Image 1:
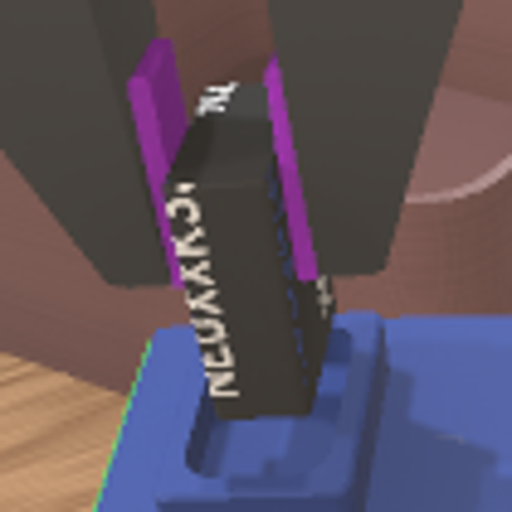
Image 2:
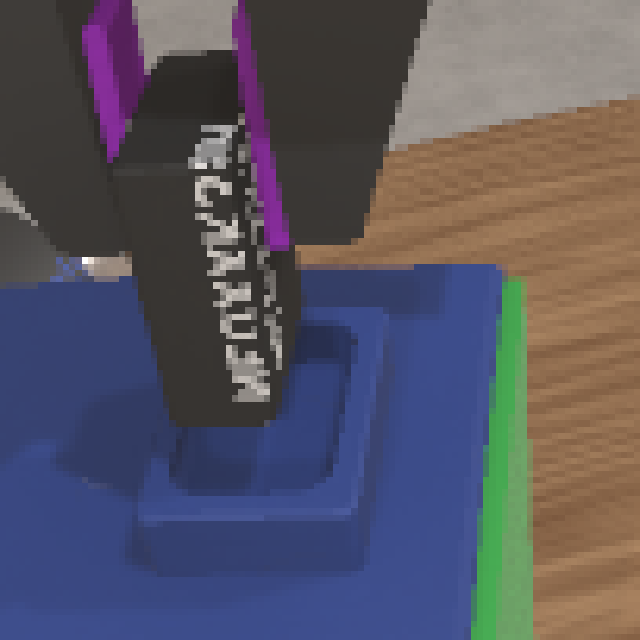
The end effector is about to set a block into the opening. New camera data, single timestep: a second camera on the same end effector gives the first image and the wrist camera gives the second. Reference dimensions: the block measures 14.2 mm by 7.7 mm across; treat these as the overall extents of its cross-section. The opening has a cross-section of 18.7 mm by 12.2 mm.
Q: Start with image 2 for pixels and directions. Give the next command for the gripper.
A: It's lined up and straight, so guide it straight in.
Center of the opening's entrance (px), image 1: (270, 397)
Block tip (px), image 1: (278, 362)
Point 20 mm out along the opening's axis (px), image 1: (231, 202)
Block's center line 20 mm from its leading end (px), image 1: (240, 159)
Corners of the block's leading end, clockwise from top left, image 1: (248, 309), (338, 306), (312, 420), (215, 423)
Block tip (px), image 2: (240, 362)
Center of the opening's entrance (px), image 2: (265, 403)
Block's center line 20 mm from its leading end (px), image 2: (196, 137)
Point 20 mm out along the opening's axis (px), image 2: (224, 188)
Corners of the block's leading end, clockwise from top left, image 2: (206, 302), (306, 298), (277, 428), (170, 432)
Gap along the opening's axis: 4.1 mm
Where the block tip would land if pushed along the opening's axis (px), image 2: (248, 402)
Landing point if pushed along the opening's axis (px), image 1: (285, 398)
